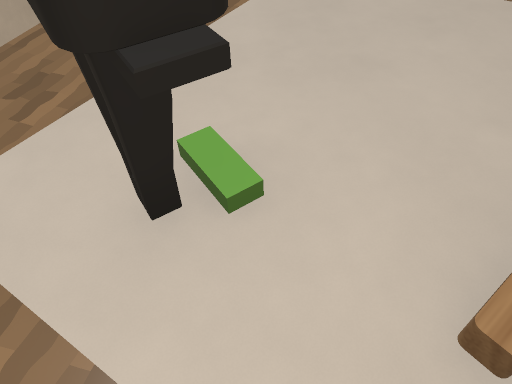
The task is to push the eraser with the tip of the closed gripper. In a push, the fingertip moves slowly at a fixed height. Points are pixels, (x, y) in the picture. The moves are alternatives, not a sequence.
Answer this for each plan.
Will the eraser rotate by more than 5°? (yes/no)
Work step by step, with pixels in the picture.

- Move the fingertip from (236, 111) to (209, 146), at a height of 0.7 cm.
Center of mass: (218, 166)
Looking along the push, its line passes 1.1 cm right of the center of mass.
Pushing on the right turns it counterclockwise.
Answer: yes

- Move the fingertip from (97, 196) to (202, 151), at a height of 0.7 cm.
Center of mass: (218, 166)
Looking along the push, its line passes 1.4 cm left of the center of mass.
Pushing on the left turns it clockwise.
Answer: yes
